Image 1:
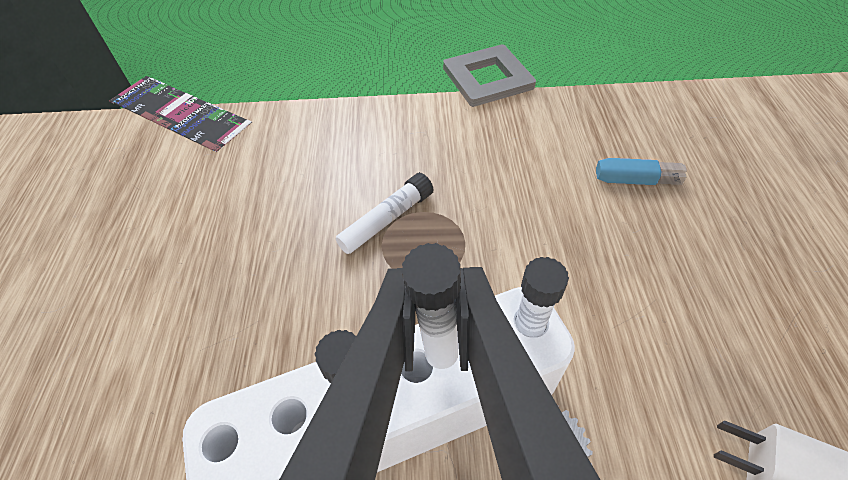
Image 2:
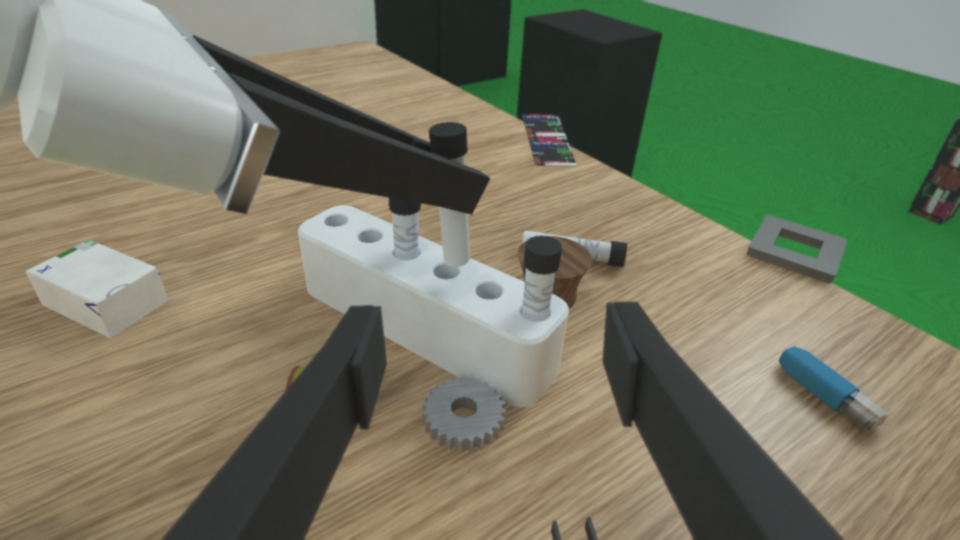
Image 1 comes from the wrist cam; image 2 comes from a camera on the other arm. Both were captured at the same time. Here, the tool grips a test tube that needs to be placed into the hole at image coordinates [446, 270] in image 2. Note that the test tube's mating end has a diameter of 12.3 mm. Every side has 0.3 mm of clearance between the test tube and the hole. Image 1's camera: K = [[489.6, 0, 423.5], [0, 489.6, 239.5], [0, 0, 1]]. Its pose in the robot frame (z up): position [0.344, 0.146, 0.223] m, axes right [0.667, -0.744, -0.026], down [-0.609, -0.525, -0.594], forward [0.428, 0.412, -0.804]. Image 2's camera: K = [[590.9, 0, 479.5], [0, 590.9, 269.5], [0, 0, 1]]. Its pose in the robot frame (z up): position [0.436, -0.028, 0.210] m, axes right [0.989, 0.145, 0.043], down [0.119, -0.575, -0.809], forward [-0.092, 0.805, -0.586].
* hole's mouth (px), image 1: (416, 366)
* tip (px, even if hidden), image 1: (442, 353)
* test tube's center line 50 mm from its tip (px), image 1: (433, 291)
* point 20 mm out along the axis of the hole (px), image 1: (414, 344)
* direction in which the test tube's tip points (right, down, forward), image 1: [0.08, 0.54, 0.84]
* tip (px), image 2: (456, 260)
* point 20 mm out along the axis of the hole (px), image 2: (446, 235)
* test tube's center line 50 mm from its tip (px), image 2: (449, 160)
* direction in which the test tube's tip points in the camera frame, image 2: [0.04, 0.81, 0.58]
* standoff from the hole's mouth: 12.2 mm
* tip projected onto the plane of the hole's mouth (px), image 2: (456, 281)
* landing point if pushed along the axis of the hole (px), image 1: (441, 366)
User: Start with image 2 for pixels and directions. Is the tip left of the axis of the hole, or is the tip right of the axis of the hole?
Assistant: right
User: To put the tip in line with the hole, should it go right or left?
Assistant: left
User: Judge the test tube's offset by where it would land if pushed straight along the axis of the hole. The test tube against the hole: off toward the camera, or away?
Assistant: toward the camera
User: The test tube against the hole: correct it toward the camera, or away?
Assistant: away
